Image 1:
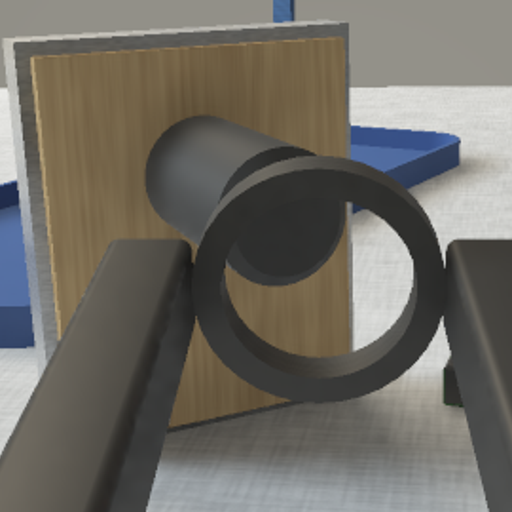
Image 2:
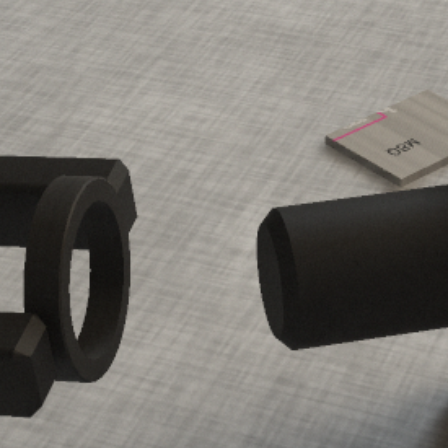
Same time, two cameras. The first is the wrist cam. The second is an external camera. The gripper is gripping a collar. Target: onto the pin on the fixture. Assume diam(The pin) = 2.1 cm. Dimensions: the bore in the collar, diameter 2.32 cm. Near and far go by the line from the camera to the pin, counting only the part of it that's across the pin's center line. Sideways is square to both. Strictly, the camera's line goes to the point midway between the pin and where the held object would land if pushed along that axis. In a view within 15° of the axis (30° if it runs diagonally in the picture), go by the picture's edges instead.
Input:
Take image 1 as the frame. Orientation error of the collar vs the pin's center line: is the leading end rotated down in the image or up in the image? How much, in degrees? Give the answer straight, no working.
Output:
up, 19°

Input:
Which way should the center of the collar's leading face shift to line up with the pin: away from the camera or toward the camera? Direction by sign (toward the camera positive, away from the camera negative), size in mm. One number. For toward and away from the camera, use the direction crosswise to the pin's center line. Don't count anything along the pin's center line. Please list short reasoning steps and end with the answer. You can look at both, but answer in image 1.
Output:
Image 1: leading end at x=319, y=273, pin at x=288, y=220
Image 2: leading end at x=97, y=280, pin at x=269, y=281
Let g be the gap along the axis, d the offset away from image 1's camera, and s the offset downward in image 1
s ≈ 4.1 mm
In image 1 it looks 6.4 mm out along the axis: 0.46 g + 0.89 d - 0.03 s = 6.4
In image 2 it looks 24.8 mm out along the axis: 0.98 g - 0.06 d + 0.17 s = 24.8
Solving: g = 24.3 mm, d = -5.2 mm
Answer: -5.2

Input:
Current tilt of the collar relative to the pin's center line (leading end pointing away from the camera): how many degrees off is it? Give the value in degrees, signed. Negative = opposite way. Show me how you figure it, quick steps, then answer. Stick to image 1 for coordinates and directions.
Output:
Leading end at x=319, y=273
10 mm back along its center line: x=318, y=307
If it were straight, that would be at x=357, y=295
The difference has a component of 22.7 px toward the camera
At about 7.42 px/mm, that's 22.7 / 7.42 = 3.1 mm
Its tail end leans asin(3.1 / 10) = 18° that way, so its leading end points away from the camera
Answer: +18

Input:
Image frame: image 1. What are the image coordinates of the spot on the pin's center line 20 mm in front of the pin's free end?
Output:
x=351, y=254

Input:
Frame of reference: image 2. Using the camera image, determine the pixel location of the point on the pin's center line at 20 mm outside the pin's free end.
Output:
x=133, y=300

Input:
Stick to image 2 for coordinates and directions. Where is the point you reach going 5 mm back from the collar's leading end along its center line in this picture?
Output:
x=65, y=278

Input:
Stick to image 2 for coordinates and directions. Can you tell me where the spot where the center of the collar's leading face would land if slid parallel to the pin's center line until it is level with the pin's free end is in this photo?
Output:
x=259, y=257

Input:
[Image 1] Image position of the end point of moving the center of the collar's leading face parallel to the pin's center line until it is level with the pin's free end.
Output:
x=245, y=229
